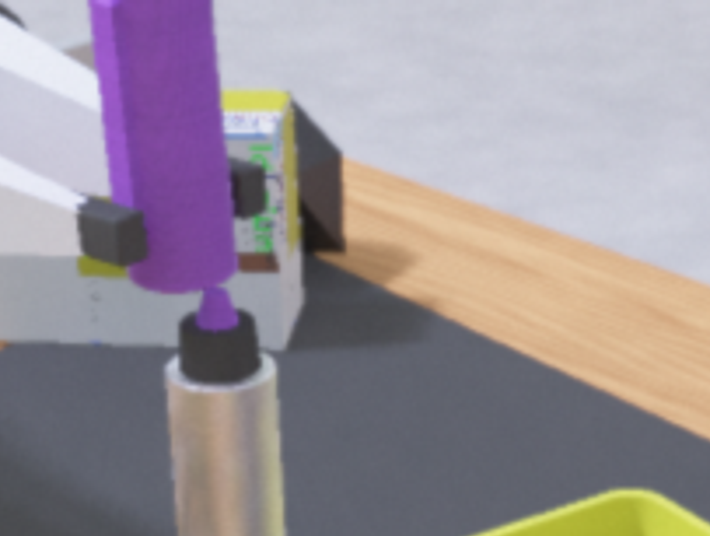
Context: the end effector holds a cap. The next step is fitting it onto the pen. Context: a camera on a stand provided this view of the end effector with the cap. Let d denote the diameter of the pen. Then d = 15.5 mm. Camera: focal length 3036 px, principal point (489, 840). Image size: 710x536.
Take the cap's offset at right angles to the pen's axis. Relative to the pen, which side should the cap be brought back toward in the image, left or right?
Right

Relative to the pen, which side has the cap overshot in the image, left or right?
Left

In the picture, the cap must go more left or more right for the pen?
More right

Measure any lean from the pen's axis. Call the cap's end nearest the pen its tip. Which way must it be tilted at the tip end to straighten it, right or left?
left
